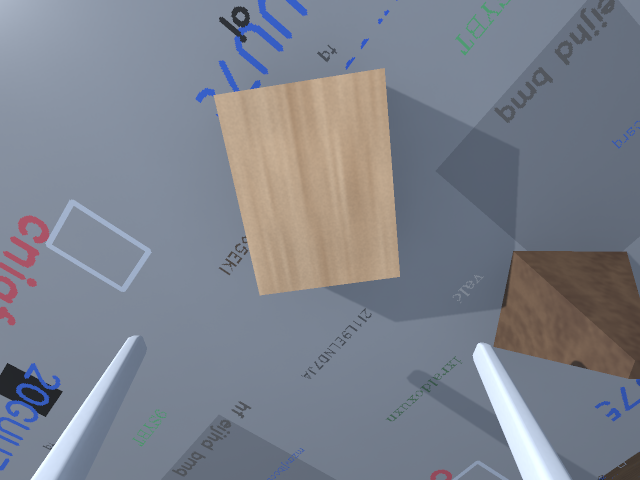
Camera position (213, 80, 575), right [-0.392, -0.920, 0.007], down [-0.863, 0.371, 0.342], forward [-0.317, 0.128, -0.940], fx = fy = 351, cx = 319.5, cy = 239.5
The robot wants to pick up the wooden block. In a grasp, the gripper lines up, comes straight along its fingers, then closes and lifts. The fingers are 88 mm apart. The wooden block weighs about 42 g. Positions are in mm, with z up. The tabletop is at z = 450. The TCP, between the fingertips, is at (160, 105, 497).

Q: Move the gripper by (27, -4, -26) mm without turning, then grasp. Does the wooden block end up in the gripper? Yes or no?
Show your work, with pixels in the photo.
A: Open fingertips: (146, 218) and (431, 225)
Their height above the table: 21 mm
Way in: clear.
The fingers overlap it by 7 mm from their tips.
Width at the pads: 44 mm
Once gripped, the pads press on it head-on.
Weight: about 42 g
Center of mass: (315, 185)
The pads can hold that.
Answer: Yes
